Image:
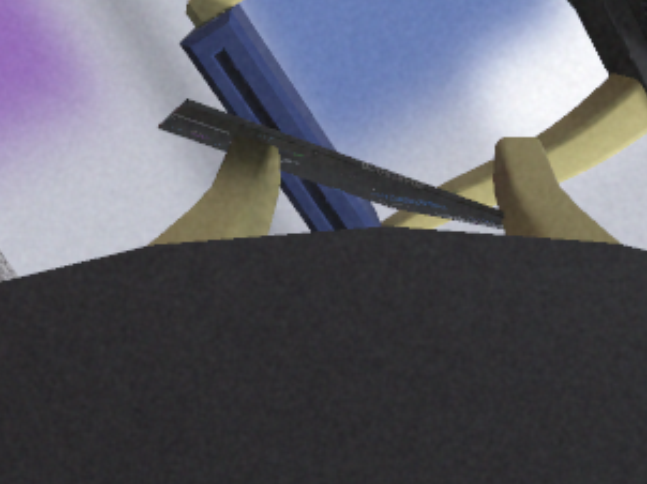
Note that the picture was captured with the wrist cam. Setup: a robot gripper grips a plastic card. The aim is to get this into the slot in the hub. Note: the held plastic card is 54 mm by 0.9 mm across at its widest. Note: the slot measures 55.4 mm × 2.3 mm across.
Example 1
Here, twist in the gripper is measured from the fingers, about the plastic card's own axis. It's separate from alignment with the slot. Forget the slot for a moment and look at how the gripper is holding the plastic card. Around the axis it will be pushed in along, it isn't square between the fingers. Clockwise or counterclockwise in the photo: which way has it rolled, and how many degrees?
clockwise, 19 degrees
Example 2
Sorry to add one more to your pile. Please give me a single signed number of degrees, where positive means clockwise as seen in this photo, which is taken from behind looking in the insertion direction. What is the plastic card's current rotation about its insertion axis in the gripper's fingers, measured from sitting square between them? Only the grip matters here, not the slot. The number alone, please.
19
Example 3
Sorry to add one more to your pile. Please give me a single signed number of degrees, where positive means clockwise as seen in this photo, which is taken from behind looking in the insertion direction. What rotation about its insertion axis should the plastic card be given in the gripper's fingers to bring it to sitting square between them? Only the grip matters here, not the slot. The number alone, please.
-19
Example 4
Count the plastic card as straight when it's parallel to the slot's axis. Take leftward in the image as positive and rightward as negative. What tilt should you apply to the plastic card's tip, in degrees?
-10°
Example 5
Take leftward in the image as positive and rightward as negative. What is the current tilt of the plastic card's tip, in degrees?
10°
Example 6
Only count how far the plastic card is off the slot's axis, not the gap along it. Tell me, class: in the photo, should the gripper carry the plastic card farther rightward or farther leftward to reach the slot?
It should carry it farther rightward.
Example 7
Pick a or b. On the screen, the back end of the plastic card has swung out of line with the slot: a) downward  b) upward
b
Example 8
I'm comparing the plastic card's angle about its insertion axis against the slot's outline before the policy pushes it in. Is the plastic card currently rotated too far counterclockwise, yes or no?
Yes.
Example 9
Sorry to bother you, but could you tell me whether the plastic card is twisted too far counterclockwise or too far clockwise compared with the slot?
Counterclockwise
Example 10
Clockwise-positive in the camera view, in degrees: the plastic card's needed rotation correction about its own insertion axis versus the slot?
37°
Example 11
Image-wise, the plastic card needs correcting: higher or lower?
Higher
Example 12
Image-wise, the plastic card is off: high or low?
Low
